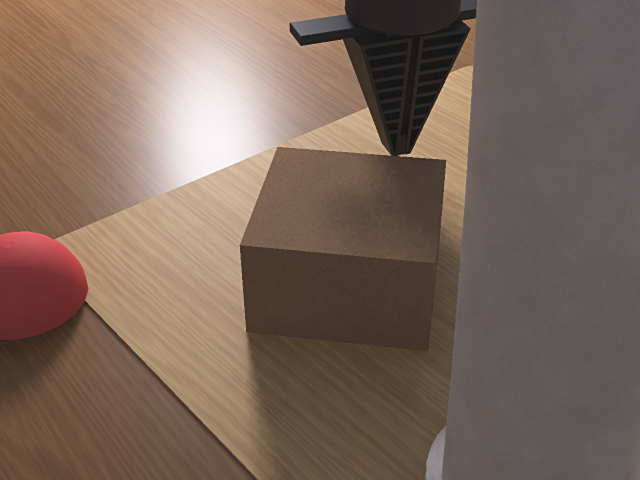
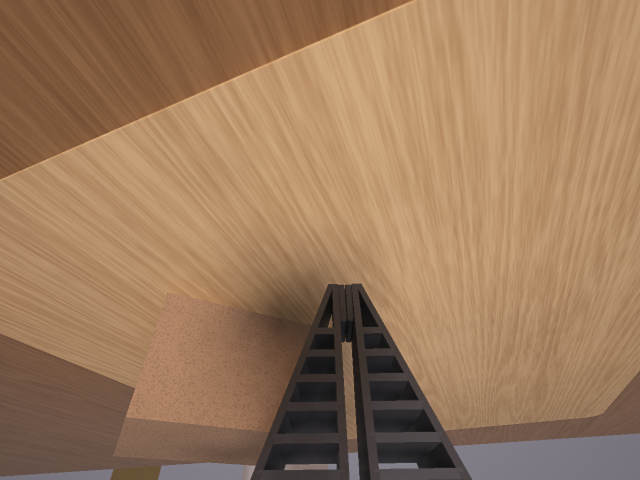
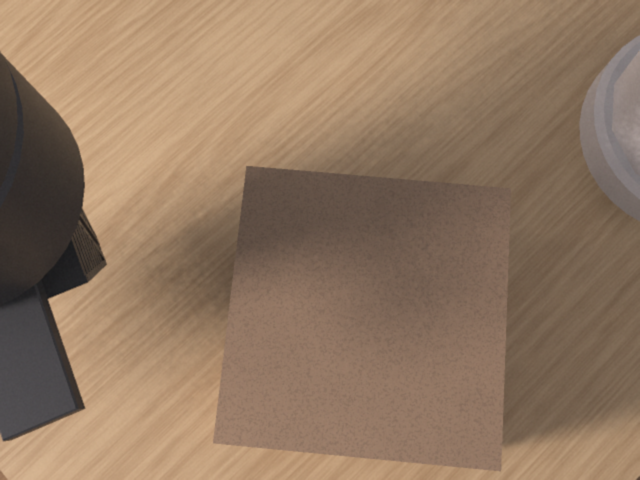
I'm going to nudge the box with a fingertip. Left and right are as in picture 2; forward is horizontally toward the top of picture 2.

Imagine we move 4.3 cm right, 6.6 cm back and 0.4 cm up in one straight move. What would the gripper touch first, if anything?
Nothing

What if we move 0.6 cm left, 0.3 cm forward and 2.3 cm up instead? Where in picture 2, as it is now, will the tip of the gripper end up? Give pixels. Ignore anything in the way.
[329, 350]
